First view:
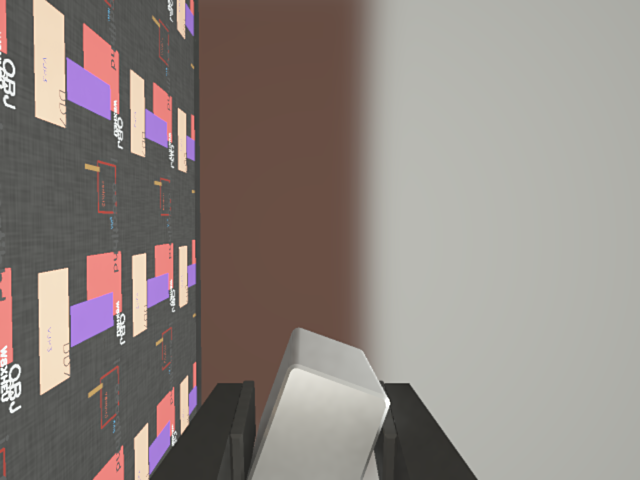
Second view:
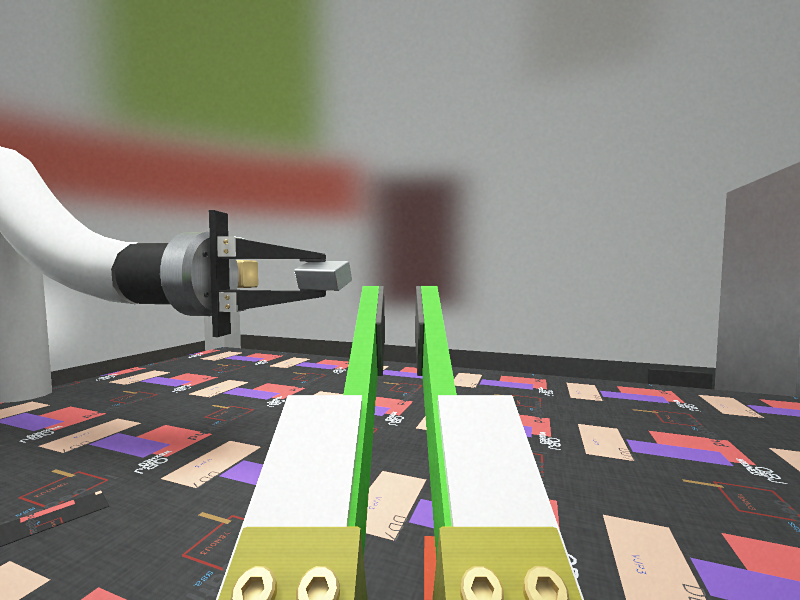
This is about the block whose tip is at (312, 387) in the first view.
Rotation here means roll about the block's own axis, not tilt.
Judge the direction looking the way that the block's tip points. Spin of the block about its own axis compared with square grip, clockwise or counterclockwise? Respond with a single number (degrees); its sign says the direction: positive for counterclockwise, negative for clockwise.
-20

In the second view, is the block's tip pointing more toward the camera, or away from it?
toward

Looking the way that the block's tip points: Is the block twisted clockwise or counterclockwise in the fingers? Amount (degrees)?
20° clockwise
